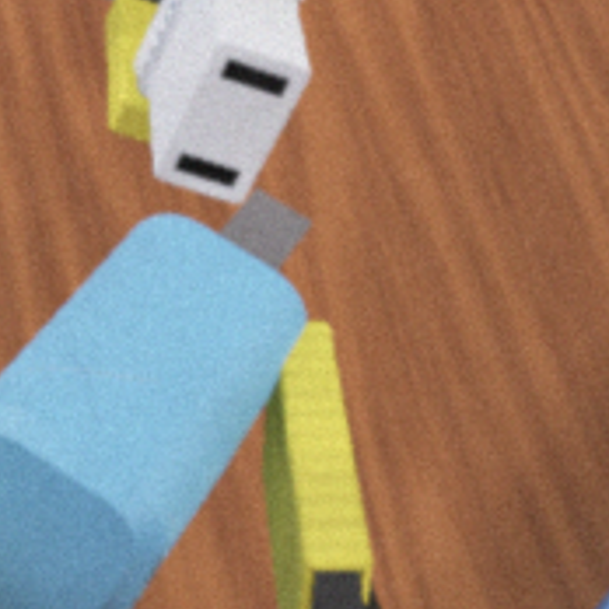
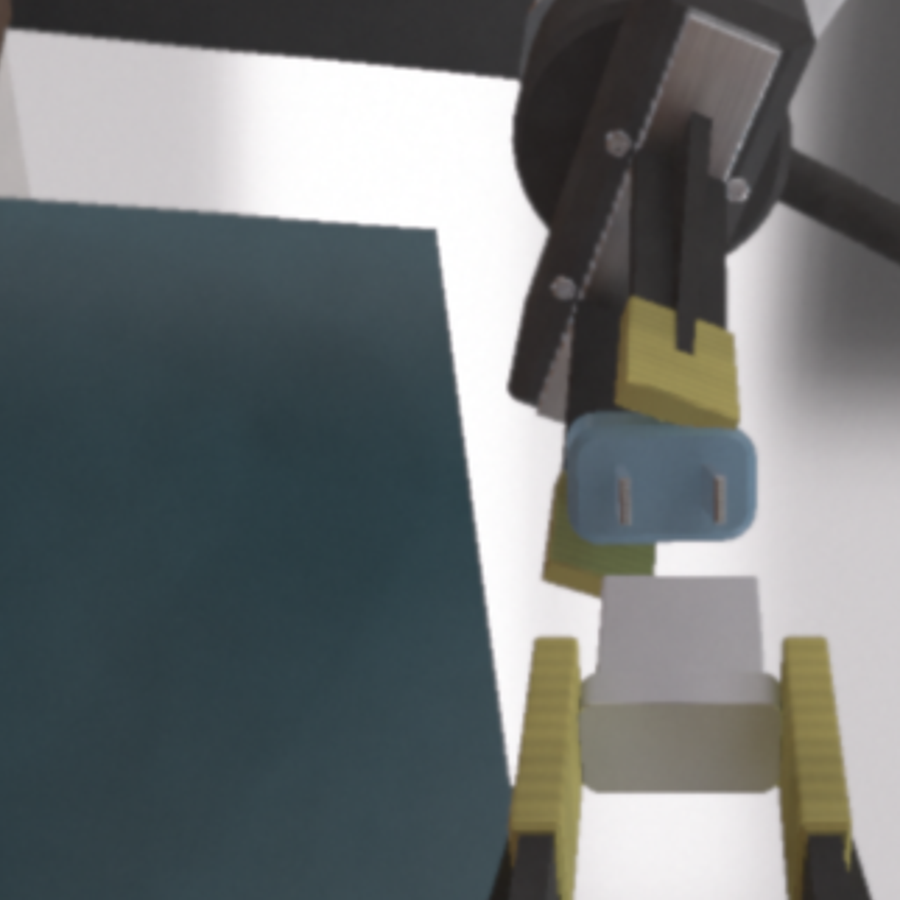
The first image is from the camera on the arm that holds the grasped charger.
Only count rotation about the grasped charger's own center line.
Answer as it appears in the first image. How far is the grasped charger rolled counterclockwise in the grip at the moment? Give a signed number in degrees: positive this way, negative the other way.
-22

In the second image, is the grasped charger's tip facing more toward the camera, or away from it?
toward

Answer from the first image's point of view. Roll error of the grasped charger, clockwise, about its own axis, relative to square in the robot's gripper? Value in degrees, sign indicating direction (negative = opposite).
22

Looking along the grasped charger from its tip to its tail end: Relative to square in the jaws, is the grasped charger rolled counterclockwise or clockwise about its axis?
counterclockwise

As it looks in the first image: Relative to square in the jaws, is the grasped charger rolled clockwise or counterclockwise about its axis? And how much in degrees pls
22 degrees clockwise
